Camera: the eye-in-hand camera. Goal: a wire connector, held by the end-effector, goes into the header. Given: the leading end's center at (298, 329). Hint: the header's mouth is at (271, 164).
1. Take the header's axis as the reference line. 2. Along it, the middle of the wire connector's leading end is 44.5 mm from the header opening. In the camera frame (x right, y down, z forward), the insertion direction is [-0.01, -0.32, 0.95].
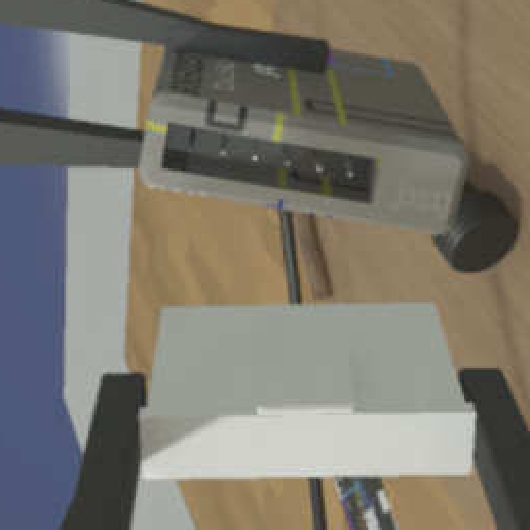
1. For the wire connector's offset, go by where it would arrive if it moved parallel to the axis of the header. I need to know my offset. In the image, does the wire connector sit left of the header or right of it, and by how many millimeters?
Right of it, 2.2 mm

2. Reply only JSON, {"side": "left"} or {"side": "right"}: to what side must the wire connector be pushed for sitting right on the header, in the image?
{"side": "left"}
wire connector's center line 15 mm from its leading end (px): (302, 390)

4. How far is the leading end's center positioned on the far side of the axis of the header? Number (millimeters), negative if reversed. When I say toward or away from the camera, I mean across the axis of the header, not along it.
8.4

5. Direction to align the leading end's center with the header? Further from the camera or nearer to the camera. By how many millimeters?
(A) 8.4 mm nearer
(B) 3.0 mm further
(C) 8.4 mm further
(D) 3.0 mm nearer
A
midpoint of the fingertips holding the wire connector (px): (301, 392)
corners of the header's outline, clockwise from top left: (168, 122), (382, 159), (371, 204), (160, 168)

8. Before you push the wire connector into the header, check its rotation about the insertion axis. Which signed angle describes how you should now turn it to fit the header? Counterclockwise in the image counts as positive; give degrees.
-11.8°
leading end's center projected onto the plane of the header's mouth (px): (286, 205)
